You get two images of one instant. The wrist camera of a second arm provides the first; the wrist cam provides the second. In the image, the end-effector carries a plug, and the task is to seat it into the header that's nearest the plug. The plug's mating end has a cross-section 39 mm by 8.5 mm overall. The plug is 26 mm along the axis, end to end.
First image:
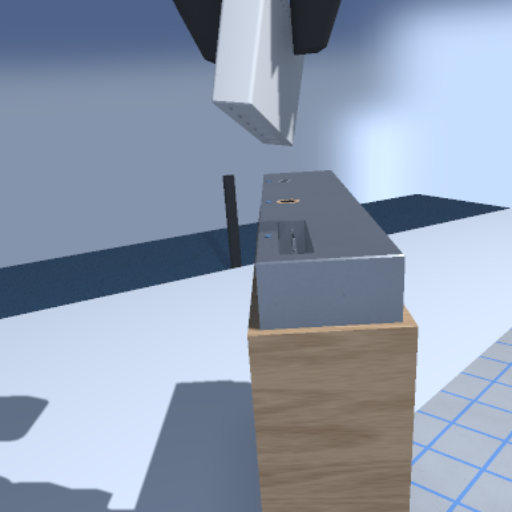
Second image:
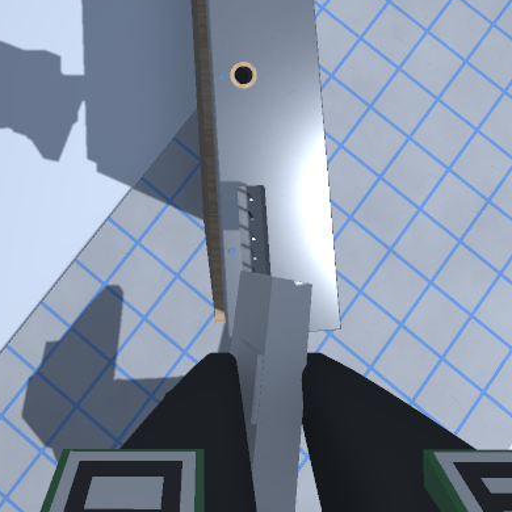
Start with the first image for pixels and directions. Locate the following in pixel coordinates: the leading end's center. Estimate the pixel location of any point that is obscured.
(257, 127)
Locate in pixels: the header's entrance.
(293, 235)
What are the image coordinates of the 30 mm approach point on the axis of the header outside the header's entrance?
(288, 120)
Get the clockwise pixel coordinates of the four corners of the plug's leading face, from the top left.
(209, 101), (250, 104), (293, 146), (262, 143)
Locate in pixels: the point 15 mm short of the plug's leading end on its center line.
(265, 58)
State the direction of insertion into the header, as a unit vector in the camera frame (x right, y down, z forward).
[0.06, 0.92, 0.39]
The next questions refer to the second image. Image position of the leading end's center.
(245, 359)
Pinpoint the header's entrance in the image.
(255, 250)
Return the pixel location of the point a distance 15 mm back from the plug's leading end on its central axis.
(265, 377)
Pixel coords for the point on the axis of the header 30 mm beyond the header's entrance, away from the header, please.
(272, 290)
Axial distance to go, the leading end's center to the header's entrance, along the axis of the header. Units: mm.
29 mm
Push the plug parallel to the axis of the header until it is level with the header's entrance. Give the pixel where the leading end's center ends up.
(234, 305)
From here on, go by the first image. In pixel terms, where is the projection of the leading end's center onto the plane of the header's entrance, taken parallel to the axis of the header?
(265, 251)
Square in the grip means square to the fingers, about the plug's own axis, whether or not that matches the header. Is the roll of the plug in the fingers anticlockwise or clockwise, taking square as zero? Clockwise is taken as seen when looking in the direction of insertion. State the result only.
Clockwise
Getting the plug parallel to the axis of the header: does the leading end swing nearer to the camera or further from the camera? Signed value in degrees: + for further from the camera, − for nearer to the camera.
14
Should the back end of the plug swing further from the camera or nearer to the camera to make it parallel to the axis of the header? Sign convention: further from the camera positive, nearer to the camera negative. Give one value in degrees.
-14
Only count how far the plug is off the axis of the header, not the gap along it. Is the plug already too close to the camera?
Yes
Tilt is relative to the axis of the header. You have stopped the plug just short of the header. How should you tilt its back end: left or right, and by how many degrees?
Left, 11°
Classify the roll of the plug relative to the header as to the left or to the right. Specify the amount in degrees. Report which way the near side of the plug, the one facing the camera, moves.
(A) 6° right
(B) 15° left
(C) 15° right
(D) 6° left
B
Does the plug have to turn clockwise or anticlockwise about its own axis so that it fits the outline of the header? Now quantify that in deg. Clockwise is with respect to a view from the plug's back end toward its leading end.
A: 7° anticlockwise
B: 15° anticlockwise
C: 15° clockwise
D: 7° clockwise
B
